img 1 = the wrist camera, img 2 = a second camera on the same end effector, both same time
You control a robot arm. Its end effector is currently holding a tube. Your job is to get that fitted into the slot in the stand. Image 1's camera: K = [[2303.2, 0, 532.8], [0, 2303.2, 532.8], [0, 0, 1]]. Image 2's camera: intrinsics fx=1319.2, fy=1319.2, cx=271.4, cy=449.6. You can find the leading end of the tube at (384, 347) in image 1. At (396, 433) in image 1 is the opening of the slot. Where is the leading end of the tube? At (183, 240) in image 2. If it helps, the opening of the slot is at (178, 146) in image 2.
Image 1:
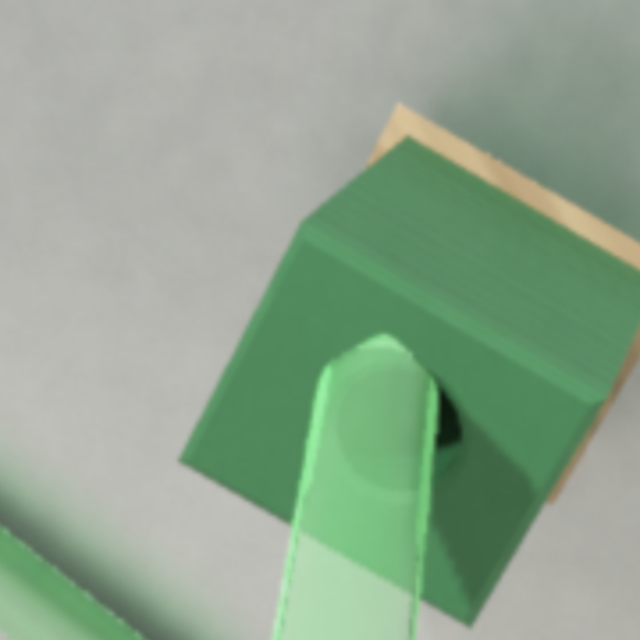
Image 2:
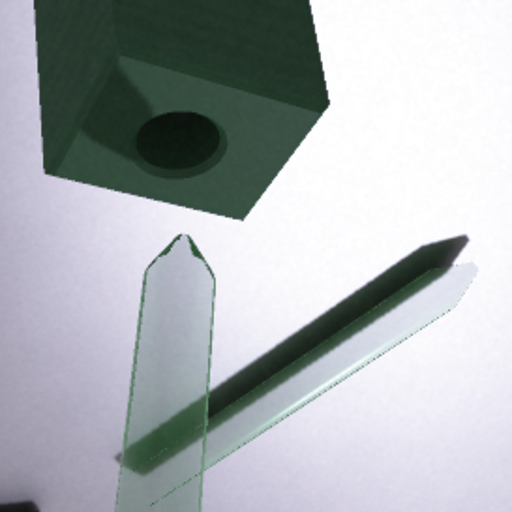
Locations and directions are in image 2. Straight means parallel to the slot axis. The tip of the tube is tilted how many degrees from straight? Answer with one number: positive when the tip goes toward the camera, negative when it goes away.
-14°
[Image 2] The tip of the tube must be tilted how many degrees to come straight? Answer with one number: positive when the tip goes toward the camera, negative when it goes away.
+14°
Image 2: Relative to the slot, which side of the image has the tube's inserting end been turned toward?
Right
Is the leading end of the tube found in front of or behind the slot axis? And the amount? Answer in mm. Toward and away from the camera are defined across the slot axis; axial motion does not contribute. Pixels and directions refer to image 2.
8.8 mm behind
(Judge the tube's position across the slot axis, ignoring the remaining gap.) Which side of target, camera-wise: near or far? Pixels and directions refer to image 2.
Far.
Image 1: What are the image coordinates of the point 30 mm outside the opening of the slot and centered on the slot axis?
(304, 562)
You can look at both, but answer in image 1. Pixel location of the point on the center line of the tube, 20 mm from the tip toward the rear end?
(365, 489)
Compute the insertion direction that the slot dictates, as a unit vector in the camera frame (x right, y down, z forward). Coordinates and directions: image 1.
[0.15, -0.32, 0.93]
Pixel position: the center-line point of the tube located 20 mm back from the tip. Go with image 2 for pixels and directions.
(172, 353)
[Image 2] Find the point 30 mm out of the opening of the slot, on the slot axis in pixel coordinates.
(204, 357)
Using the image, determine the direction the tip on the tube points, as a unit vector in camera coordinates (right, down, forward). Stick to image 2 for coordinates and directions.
[0.01, -0.74, 0.67]
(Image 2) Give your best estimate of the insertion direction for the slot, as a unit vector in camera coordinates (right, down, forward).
[-0.13, -0.87, 0.48]
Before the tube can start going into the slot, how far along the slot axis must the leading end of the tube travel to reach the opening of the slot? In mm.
7.1 mm
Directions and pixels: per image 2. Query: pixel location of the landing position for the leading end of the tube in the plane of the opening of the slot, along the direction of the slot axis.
(178, 195)
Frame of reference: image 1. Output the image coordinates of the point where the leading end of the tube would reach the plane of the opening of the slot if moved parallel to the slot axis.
(403, 324)
